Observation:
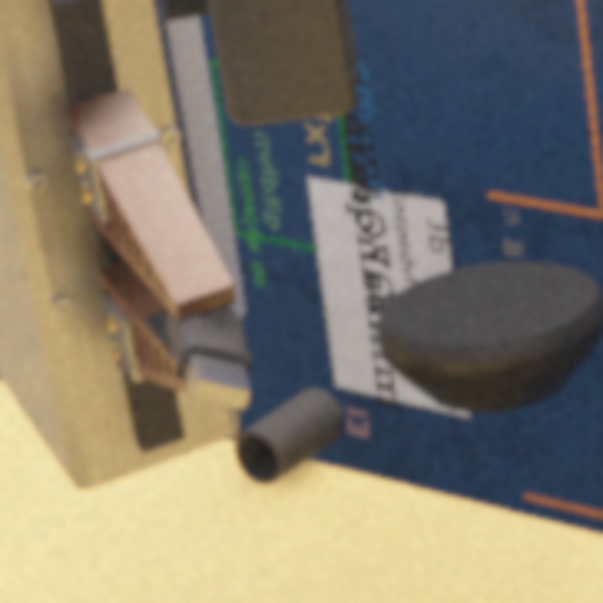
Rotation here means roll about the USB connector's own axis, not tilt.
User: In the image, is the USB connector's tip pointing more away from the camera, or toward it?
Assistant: Toward

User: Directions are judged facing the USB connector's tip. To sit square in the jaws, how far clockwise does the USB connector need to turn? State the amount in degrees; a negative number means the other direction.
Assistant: -28

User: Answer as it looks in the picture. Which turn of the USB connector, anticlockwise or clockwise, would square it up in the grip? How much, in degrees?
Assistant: 28° anticlockwise

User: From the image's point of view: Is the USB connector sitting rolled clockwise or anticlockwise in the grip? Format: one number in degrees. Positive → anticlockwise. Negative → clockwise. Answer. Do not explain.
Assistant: -28

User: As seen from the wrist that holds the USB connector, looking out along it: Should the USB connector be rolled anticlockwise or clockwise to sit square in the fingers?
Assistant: Clockwise
